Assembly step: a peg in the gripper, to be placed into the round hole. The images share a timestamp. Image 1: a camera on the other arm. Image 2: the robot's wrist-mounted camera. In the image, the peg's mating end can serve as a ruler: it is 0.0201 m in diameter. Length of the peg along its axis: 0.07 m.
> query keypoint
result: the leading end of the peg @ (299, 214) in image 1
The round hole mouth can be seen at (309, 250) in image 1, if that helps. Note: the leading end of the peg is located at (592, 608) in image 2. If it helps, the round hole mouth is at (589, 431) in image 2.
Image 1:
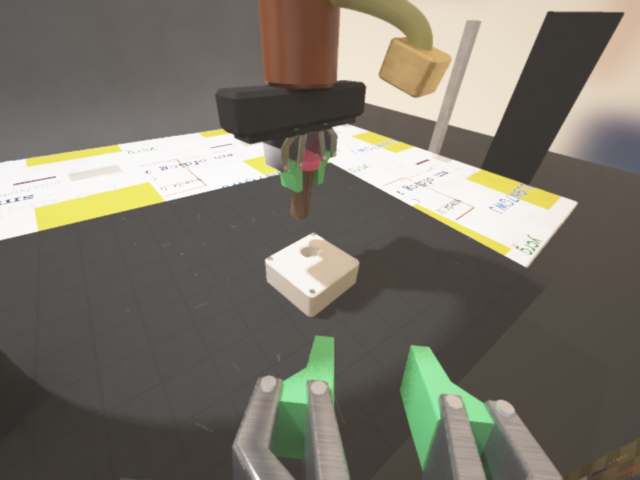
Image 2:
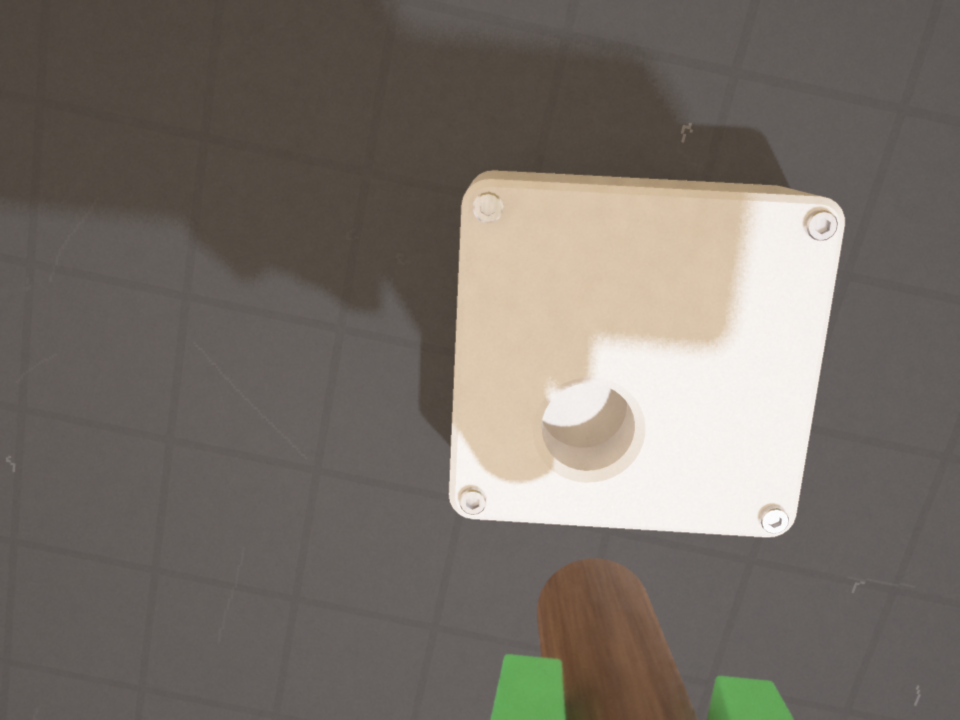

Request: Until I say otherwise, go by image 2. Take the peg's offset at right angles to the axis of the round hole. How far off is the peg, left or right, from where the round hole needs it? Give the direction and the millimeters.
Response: 6 mm left
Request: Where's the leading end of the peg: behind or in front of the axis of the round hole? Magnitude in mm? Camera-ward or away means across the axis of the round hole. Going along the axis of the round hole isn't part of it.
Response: 18 mm behind
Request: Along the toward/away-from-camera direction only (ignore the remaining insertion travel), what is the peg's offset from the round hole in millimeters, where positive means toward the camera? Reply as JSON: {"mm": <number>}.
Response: {"mm": -18}
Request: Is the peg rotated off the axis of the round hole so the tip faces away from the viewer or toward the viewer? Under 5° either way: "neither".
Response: away
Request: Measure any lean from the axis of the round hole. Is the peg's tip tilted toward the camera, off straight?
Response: No.
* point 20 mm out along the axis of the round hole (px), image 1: (310, 236)
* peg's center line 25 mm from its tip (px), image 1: (301, 195)
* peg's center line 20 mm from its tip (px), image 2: (606, 665)
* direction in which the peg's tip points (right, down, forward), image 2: [0.02, -0.16, 0.99]
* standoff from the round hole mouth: 39 mm
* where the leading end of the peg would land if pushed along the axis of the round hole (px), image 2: (576, 510)
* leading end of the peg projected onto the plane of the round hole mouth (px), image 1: (298, 242)
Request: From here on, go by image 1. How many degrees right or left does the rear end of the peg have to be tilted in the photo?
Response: 4° left.
